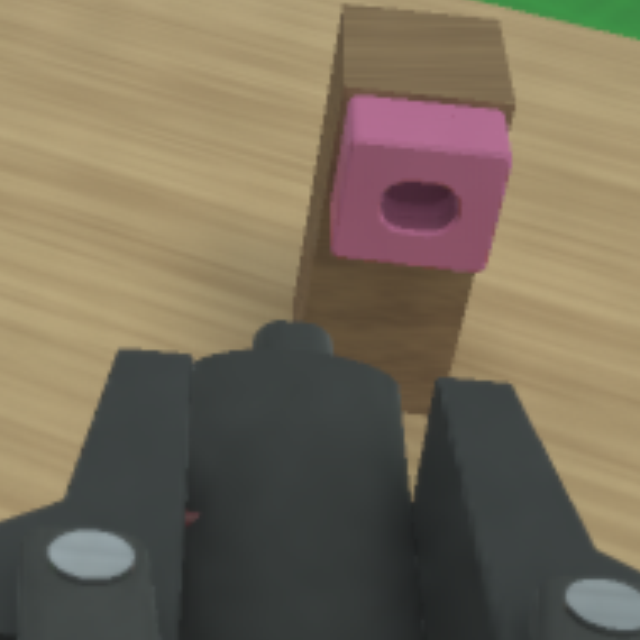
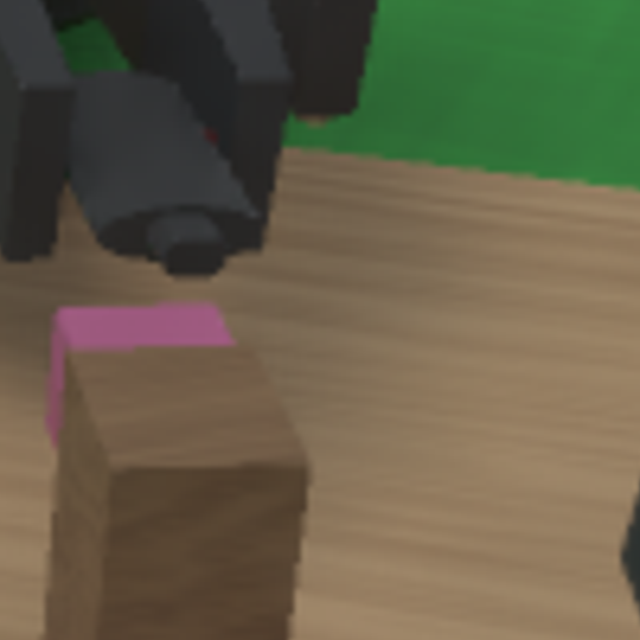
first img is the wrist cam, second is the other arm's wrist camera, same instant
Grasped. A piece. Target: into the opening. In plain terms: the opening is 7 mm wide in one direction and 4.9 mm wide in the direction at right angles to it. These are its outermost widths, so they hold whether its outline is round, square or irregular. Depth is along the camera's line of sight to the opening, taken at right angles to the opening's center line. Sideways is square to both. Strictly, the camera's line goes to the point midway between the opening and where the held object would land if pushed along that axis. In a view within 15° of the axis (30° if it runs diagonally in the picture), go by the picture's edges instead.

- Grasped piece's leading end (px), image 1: (292, 343)
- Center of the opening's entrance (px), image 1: (419, 208)
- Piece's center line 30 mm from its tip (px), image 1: (297, 592)
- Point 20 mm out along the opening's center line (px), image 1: (429, 328)
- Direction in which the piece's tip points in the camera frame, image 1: [0.09, -0.63, 0.77]
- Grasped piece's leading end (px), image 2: (195, 259)
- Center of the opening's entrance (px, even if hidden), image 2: (130, 366)
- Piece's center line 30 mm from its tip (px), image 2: (122, 129)
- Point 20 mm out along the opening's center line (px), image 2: (87, 262)
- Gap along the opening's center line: 22.6 mm
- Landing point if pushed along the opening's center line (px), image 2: (252, 375)
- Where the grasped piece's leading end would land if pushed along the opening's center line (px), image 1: (296, 207)
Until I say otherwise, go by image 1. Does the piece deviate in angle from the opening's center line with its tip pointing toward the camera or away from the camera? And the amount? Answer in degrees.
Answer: Toward, 1°
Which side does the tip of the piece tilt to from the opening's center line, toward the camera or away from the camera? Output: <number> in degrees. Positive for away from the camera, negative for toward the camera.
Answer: -1
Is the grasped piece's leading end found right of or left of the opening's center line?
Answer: Left
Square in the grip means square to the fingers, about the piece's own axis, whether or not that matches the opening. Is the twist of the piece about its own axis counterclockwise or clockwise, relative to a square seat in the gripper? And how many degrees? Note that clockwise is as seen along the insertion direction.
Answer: 0°
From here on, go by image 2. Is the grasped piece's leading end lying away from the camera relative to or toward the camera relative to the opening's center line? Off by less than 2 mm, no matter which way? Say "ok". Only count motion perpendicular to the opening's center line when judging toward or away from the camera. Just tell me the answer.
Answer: Away
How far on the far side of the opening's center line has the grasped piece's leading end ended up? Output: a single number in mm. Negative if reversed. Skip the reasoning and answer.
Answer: 6.0
